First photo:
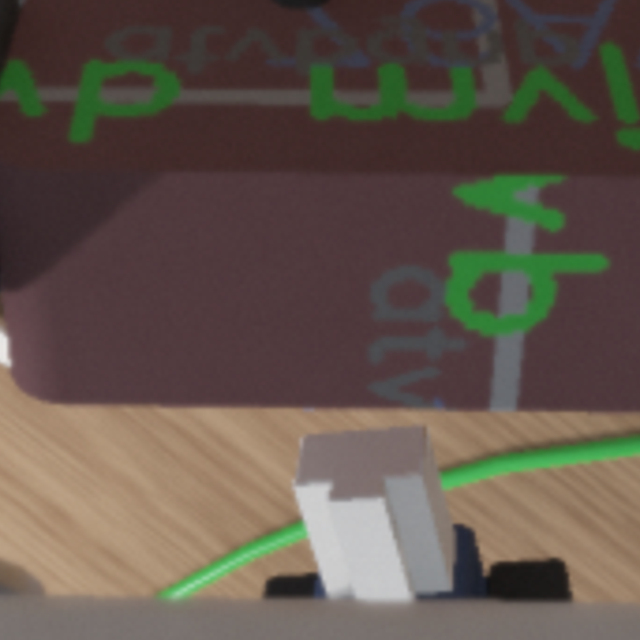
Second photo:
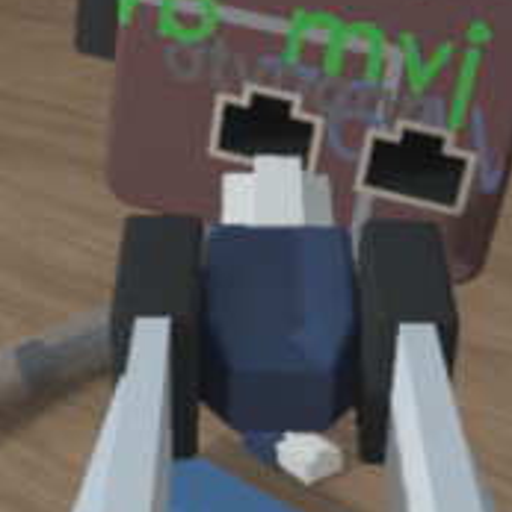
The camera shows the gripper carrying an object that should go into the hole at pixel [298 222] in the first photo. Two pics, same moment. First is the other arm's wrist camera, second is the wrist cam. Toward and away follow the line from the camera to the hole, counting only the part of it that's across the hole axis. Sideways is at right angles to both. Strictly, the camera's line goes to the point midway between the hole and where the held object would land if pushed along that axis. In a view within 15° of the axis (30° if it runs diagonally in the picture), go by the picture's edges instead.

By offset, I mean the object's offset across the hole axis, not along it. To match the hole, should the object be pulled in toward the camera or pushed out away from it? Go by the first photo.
Pushed out
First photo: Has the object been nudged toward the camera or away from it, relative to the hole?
Toward it
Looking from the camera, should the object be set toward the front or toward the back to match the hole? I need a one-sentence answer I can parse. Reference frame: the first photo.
It should be set toward the back.
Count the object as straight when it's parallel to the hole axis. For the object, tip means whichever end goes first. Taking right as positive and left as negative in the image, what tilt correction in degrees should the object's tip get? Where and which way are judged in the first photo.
13.5°
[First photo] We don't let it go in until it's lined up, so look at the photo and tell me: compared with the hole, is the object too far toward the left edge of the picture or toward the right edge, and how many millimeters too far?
Toward the right edge, 5.8 mm
